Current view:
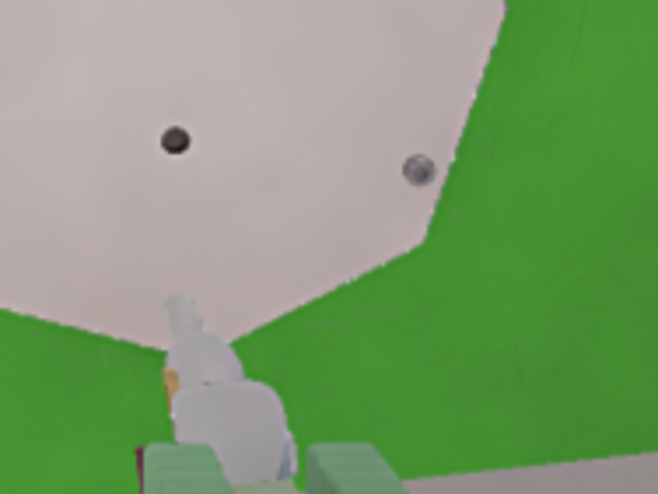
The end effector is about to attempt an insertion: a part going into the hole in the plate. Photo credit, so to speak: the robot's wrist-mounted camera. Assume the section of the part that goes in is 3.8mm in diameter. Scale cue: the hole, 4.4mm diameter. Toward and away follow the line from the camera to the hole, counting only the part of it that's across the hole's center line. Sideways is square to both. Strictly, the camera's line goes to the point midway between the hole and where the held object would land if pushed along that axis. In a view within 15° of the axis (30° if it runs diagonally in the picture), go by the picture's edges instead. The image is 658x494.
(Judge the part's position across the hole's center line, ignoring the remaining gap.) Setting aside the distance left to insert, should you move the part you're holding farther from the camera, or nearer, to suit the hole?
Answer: Nearer
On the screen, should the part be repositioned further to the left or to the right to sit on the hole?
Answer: It should be repositioned further to the right.
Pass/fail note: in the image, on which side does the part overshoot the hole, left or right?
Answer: Left
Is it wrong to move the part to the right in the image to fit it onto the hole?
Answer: No
